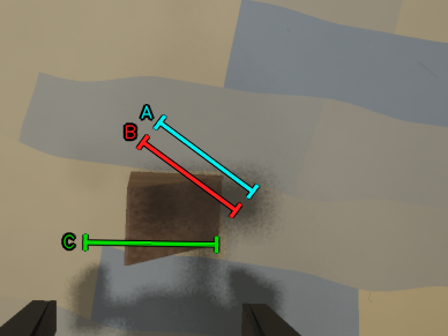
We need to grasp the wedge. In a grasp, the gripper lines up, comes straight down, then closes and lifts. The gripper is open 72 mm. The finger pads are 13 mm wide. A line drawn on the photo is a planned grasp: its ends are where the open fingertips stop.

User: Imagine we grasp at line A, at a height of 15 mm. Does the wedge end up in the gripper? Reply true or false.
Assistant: false
